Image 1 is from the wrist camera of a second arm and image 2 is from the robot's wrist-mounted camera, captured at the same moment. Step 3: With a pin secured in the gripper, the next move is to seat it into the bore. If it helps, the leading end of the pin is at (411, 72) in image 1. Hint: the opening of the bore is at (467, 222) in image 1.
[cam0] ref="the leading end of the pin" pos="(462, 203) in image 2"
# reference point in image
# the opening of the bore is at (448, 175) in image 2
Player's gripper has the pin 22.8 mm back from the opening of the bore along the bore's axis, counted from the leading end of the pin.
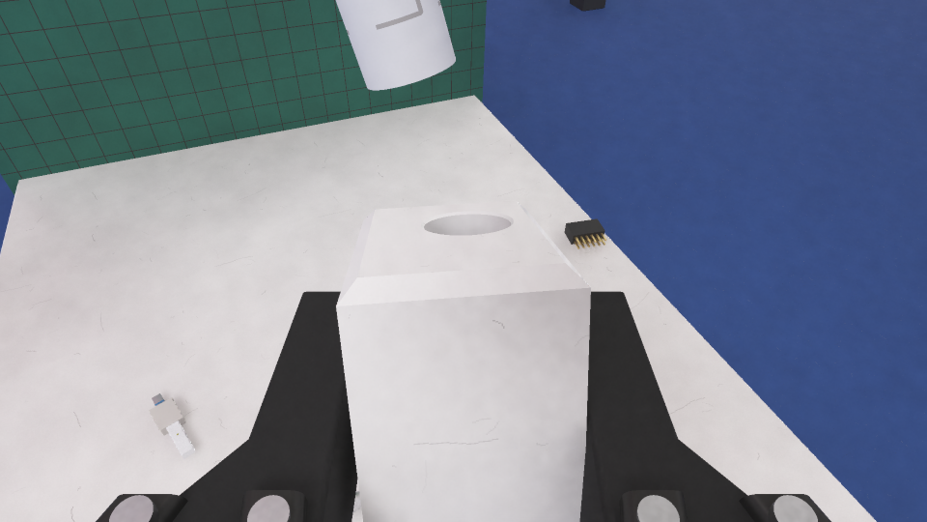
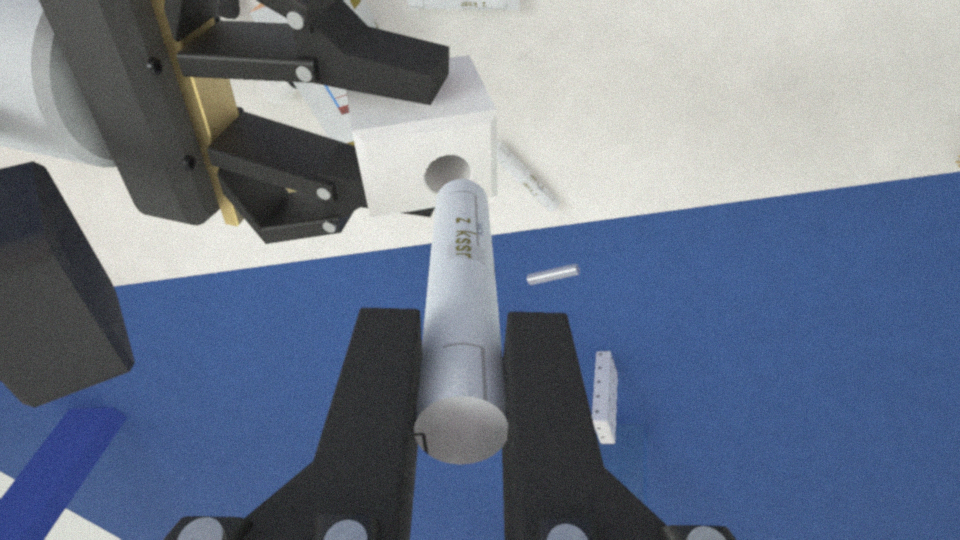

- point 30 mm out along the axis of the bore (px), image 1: (458, 16)
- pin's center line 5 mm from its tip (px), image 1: (400, 37)
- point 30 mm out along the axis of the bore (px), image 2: (470, 242)
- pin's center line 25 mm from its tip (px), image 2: (461, 250)
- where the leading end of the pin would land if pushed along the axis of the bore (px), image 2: (445, 155)
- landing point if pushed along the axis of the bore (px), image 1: (421, 225)
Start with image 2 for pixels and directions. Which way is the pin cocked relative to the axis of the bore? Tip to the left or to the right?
right
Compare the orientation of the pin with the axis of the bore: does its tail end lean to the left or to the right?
left
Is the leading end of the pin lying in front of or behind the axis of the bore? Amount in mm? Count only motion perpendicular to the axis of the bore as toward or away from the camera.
in front, 7.1 mm
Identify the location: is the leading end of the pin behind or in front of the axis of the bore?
in front
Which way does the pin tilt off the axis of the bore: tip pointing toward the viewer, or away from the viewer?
away
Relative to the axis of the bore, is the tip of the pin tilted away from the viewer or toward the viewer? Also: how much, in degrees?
away, 16 degrees
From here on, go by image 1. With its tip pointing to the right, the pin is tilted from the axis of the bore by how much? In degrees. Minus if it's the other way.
14
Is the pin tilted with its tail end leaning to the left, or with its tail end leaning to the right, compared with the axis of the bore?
left
